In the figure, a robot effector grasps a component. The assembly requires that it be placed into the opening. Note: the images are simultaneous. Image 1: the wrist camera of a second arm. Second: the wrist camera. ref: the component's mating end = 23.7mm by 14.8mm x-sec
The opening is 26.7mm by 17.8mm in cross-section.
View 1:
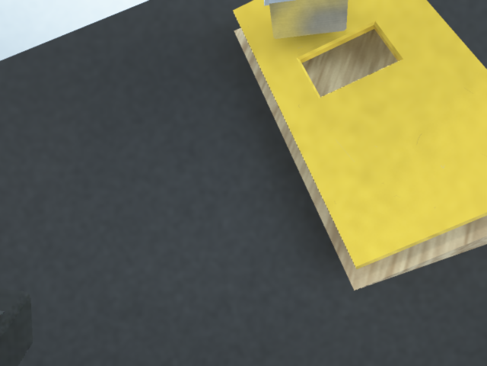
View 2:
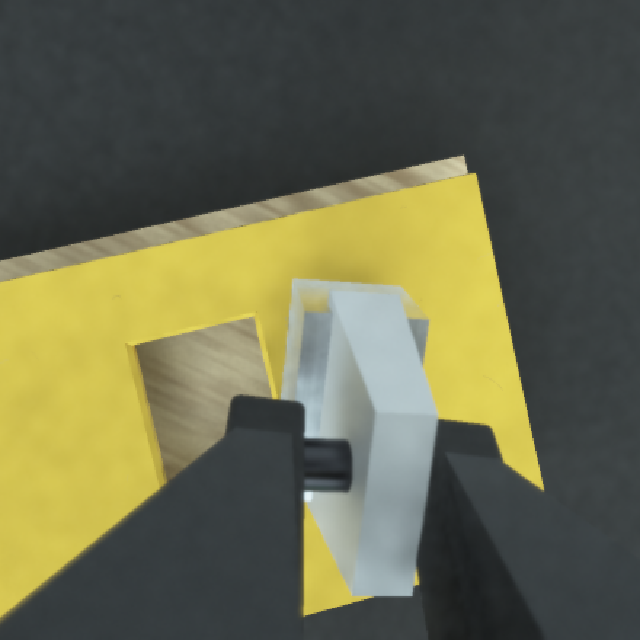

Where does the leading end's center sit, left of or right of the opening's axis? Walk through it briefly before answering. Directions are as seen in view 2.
Leading end at [336, 361], opening at [213, 421]
Gap along the axis ≈ 4.3 mm
Pushed straight in, it lands at [332, 353]
Its miss has a component of 125.9 px right
Scale that way ≈ 6.92 px/mm
Offset = 125.9 / 6.92 = 18.2 mm
So: Right
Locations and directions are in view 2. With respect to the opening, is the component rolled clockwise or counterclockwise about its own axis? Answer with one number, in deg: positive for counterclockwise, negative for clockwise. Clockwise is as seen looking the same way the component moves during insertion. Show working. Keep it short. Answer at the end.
Across its leading end, its midline runs from [286, 359] to [385, 364]
Matched to the opening, that would run from [287, 373] to [384, 349]
So it's rolled about 18° clockwise
So: -18
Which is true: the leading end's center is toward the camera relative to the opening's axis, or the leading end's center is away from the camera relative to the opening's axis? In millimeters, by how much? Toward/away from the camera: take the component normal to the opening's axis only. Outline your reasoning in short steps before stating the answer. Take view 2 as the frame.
View 2: leading end at [336, 361], opening at [213, 421]
View 1: leading end at [308, 20], opening at [347, 58]
Let g be the gap along the axis, d the offset away from view 2's camera, and s the offset to the right in view 2
s ≈ 18.2 mm
In view 2 it looks -9.7 mm out along the axis: 0.34 g + 0.91 d - 0.25 s = -9.7
In view 1 it looks 14.9 mm out along the axis: 0.66 g + 0.16 d + 0.73 s = 14.9
Solving: g = 4.2 mm, d = -7.2 mm
So: Toward, 7.2 mm
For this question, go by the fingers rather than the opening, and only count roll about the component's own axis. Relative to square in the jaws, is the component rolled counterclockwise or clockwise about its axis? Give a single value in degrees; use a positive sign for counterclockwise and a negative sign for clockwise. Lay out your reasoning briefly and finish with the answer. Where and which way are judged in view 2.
Across its leading end, its midline runs from [286, 359] to [385, 364]
Square in the fingers, that would run from [286, 357] to [385, 366]
So it's rolled about 2° counterclockwise
So: 2
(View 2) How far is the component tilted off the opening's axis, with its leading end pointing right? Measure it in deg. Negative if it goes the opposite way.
-1
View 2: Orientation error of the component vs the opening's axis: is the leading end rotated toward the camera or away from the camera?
Toward
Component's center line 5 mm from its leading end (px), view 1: [307, 7]
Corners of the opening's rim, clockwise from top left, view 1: [299, 58], [373, 23], [400, 58], [320, 95]
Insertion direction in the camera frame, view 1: [0.29, 0.44, 0.85]
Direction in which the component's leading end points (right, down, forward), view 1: [0.15, 0.49, 0.86]
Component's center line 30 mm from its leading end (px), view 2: [387, 488]
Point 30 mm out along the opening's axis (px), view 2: [198, 527]
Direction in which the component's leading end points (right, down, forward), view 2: [-0.11, -0.17, 0.98]
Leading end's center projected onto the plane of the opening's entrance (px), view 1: [310, 29]
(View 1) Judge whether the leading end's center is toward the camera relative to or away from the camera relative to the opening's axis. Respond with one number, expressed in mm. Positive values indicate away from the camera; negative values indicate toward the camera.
16.7
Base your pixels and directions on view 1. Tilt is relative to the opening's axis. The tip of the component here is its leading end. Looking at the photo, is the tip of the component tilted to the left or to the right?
To the left.
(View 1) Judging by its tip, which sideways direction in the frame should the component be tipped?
Right
